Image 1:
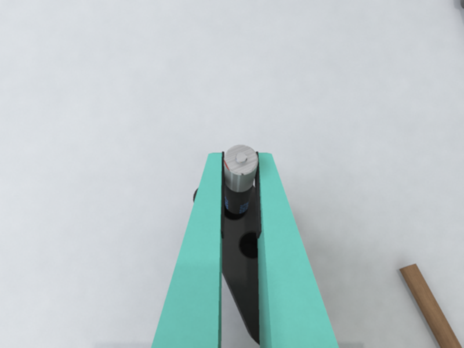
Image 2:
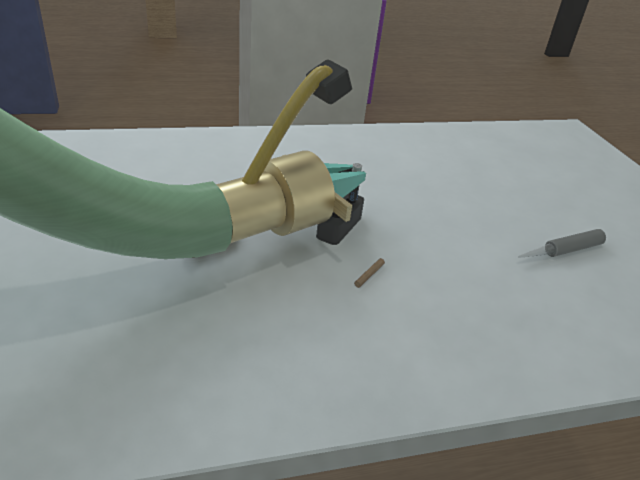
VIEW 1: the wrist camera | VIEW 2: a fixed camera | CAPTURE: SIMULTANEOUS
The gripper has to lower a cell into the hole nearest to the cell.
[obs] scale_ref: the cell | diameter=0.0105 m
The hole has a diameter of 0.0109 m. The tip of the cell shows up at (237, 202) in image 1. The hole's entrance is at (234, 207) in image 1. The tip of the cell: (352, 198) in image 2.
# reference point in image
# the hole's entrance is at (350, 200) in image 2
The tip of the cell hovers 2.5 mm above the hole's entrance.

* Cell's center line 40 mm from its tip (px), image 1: (240, 164)
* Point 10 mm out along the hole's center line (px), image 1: (234, 200)
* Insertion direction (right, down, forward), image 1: [0.00, 0.41, 0.91]
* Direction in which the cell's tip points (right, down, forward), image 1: [-0.01, 0.39, 0.92]
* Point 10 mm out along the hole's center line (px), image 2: (352, 193)
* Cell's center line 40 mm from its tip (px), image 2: (357, 168)
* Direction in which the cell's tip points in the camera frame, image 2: [-0.08, 0.79, 0.61]
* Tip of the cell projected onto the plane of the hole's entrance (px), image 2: (352, 200)
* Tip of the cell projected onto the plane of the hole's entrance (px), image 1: (236, 204)
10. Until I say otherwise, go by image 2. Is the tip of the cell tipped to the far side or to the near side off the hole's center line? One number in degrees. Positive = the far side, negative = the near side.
1
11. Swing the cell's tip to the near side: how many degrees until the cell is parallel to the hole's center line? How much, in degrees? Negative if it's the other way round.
1
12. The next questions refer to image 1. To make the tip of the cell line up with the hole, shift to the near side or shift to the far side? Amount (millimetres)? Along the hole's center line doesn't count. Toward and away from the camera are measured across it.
Near side, 2 mm
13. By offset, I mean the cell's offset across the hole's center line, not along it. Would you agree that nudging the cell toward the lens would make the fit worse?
No
